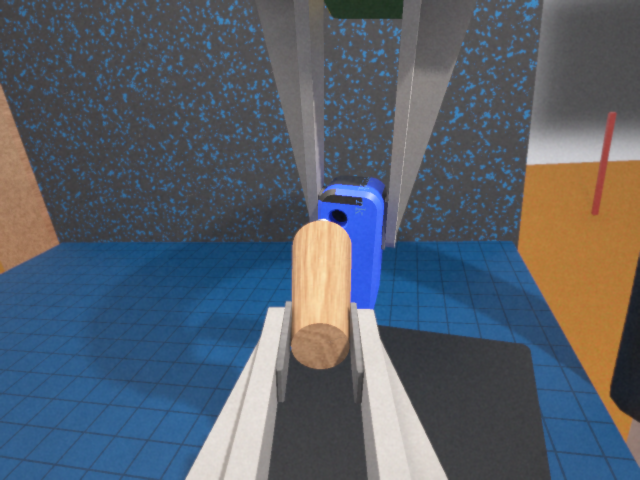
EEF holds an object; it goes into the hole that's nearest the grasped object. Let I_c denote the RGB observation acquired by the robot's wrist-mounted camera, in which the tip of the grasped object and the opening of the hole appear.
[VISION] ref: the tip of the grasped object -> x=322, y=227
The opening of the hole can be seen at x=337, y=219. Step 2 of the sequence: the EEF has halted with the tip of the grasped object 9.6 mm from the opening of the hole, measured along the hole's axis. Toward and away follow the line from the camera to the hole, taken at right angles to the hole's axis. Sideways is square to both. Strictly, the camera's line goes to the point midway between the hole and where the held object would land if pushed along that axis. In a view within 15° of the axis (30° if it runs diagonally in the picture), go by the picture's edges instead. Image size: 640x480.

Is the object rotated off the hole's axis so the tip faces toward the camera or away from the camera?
Away
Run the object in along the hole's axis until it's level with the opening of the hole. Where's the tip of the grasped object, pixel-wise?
x=327, y=218
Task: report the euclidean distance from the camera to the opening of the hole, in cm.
17.7 cm
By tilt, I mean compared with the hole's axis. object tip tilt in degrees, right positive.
-12
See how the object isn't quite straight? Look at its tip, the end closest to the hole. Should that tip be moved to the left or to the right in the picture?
Right
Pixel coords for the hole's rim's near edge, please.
x=341, y=212
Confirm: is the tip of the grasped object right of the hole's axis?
No
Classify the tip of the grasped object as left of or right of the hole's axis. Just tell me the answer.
Left
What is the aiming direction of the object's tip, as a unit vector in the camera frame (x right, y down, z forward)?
[0.01, -0.43, 0.90]
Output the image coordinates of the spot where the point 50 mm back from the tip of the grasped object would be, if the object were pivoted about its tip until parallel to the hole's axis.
x=282, y=291
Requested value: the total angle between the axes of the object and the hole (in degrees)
14 degrees
